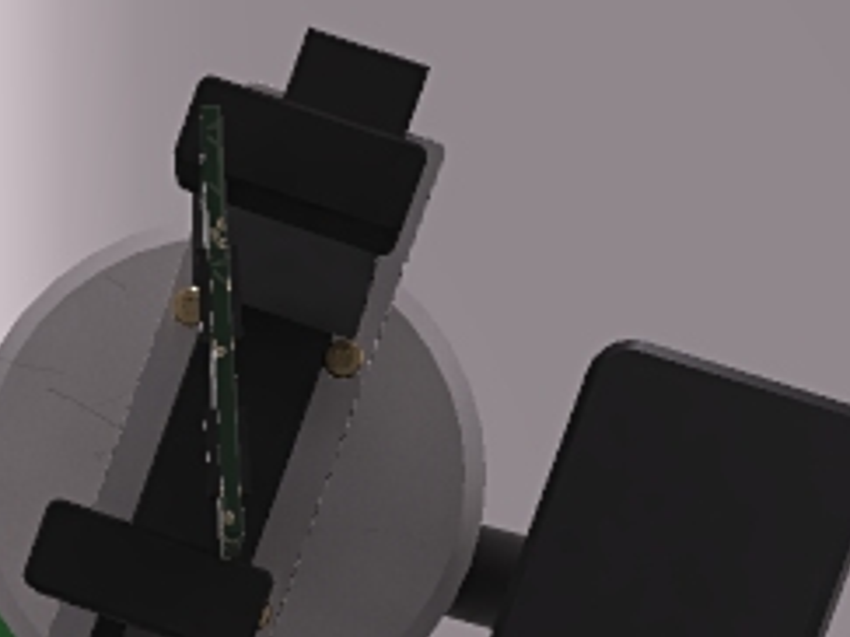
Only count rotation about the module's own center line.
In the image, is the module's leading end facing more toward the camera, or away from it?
toward

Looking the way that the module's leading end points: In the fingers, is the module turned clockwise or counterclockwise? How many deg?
clockwise, 23°

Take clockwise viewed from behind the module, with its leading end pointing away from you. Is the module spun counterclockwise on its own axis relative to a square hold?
no

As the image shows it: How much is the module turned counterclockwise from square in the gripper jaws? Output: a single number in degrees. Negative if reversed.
23

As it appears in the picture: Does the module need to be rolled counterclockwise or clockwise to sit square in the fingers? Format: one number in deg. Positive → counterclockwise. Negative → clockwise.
-23
